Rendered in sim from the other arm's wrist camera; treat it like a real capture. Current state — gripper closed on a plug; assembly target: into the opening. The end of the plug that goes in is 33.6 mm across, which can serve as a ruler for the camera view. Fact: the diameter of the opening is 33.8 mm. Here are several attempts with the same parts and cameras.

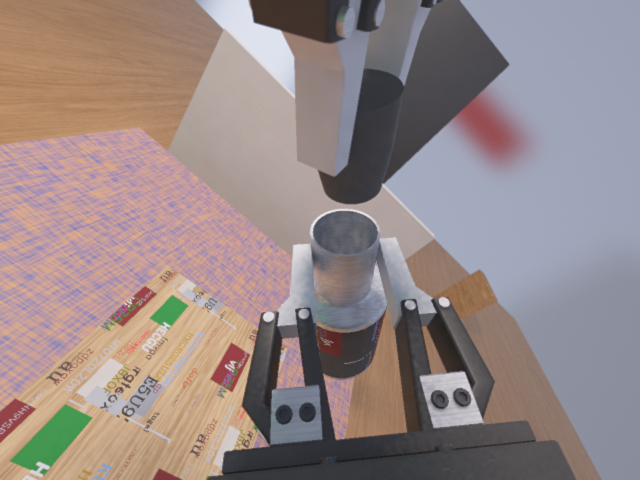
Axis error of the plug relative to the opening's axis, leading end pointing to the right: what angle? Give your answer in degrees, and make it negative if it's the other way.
3
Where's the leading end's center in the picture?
[352, 184]
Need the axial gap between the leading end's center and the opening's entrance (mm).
24.3 mm

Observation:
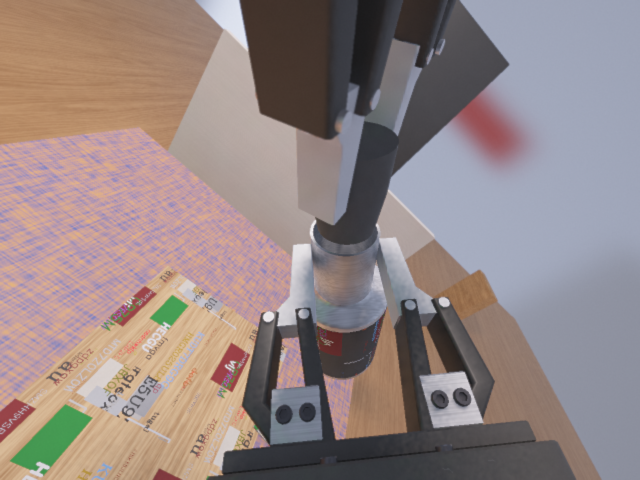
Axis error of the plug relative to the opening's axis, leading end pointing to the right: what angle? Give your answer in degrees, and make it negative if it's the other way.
0
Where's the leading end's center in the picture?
[345, 224]
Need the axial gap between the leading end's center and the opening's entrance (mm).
9.6 mm

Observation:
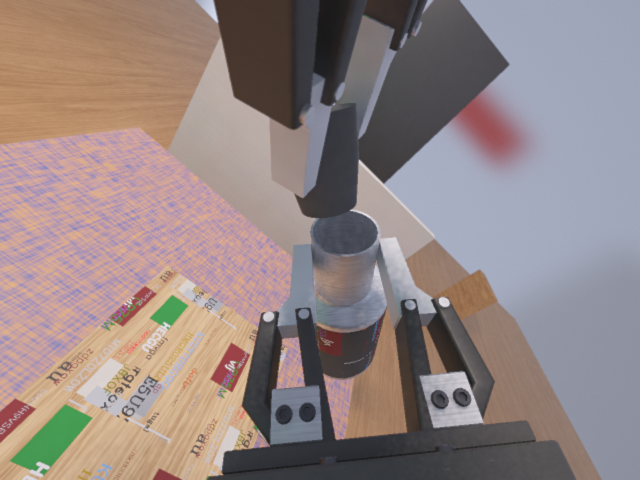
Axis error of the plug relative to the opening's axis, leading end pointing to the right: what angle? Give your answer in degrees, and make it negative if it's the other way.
9
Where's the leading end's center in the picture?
[328, 205]
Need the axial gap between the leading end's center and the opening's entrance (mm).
14.4 mm

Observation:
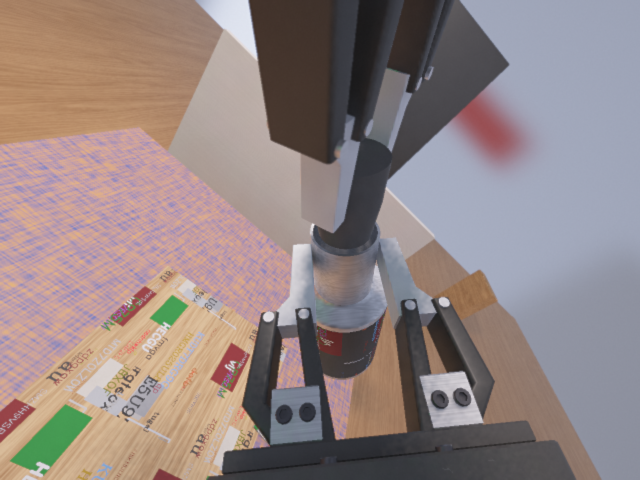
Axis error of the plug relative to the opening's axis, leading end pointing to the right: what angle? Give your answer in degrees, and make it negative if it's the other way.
0
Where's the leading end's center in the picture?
[345, 230]
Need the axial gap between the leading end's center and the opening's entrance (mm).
0.1 mm

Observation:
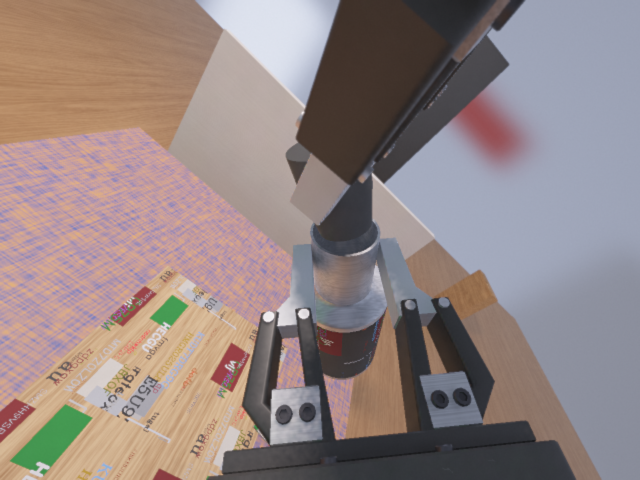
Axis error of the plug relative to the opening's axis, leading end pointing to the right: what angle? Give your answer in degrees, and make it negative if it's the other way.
13
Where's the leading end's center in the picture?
[345, 225]
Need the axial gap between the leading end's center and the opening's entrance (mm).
3.7 mm
